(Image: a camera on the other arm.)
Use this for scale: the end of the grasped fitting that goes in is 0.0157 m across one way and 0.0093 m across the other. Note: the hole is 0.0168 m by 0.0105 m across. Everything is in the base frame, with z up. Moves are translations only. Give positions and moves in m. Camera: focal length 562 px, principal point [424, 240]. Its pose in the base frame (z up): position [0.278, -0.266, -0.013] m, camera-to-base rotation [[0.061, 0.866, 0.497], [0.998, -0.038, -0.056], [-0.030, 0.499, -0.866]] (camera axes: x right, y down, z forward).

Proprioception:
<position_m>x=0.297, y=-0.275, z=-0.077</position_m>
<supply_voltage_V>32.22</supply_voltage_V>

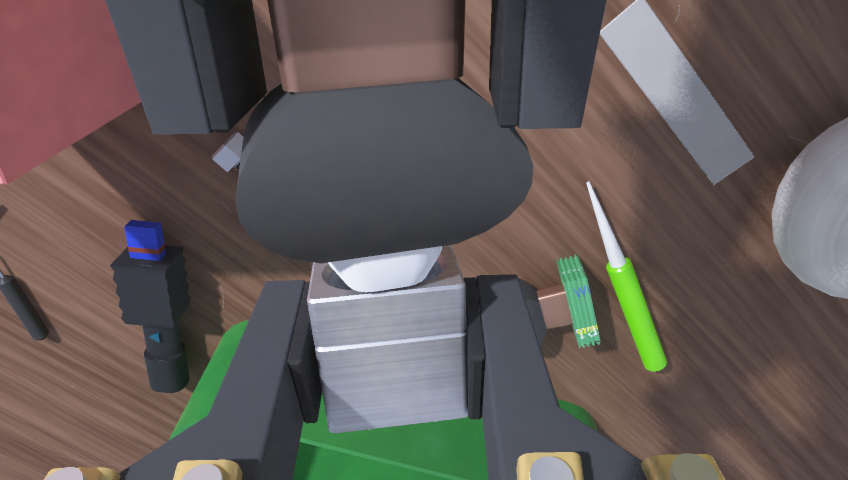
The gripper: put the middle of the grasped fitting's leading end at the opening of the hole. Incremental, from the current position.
x=0.001, y=-0.001, z=-0.004
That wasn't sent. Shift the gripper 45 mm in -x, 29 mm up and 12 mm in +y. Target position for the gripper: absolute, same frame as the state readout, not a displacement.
x=0.252, y=-0.263, z=-0.048
